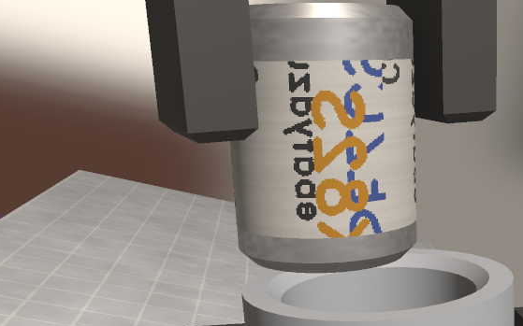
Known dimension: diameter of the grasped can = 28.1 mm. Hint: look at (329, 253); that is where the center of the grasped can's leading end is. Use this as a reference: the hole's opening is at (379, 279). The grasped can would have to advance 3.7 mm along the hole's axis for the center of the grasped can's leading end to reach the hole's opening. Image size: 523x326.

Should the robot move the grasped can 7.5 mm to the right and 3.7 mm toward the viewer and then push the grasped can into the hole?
Yes. It's already straight, so go ahead.
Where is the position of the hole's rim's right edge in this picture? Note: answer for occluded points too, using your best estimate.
(475, 273)
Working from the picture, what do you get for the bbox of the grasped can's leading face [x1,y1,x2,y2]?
[252, 237, 404, 273]
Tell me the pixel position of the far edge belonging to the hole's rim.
(375, 256)
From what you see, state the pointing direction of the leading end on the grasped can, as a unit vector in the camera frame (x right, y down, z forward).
[0.01, 0.96, 0.27]
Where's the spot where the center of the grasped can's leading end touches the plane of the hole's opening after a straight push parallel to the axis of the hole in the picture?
(331, 276)
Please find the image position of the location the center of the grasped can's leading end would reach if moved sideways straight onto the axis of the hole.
(377, 256)
